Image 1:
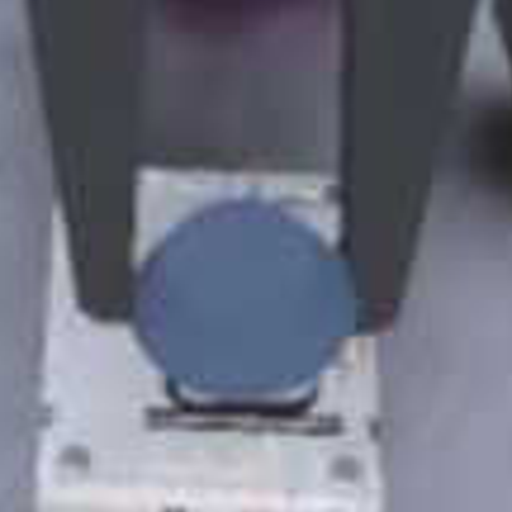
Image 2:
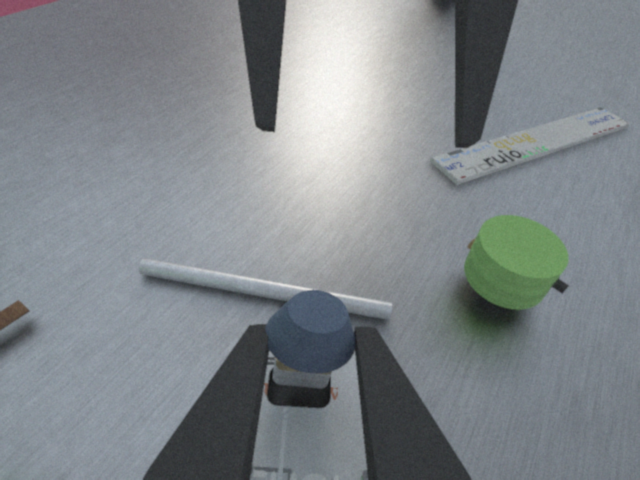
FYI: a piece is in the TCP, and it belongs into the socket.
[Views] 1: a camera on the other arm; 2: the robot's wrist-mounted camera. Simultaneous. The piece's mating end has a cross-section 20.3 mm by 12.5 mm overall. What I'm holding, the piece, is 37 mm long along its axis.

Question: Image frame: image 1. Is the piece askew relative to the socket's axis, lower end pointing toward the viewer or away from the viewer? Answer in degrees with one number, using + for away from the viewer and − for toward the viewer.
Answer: 5.3
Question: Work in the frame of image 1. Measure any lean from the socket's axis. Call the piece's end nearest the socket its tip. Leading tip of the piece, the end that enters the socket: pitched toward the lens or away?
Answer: Away
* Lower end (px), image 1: (245, 363)
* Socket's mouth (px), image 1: (241, 364)
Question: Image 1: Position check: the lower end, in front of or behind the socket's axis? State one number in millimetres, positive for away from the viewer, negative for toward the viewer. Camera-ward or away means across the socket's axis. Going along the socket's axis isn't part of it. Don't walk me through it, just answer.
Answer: -2.7
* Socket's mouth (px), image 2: (299, 386)
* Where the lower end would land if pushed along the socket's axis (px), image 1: (241, 380)
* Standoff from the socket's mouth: 5.8 mm
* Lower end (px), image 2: (300, 371)
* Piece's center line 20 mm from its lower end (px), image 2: (309, 341)
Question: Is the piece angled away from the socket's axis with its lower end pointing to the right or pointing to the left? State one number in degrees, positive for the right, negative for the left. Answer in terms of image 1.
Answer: 5.4
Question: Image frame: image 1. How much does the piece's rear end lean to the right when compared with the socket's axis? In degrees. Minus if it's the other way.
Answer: -5.4
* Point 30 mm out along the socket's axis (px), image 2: (303, 344)
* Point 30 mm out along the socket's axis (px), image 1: (260, 268)
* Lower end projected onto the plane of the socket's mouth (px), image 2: (299, 379)
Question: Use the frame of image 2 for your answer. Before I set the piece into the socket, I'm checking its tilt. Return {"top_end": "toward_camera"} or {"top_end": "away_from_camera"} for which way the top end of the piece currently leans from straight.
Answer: {"top_end": "away_from_camera"}
